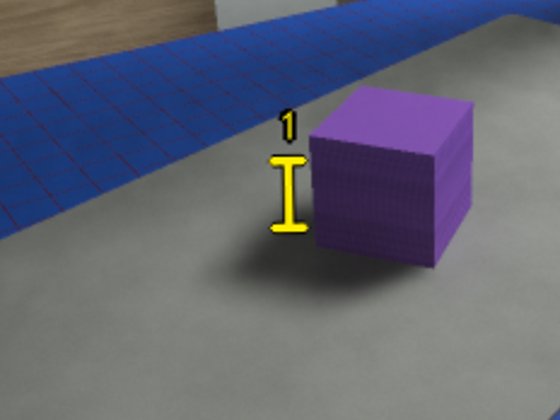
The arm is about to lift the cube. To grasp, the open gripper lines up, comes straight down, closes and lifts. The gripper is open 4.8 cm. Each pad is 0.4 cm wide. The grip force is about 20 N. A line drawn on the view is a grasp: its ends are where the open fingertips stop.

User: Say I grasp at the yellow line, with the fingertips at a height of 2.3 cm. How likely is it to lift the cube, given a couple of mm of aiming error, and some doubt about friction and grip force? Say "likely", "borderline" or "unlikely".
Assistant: unlikely
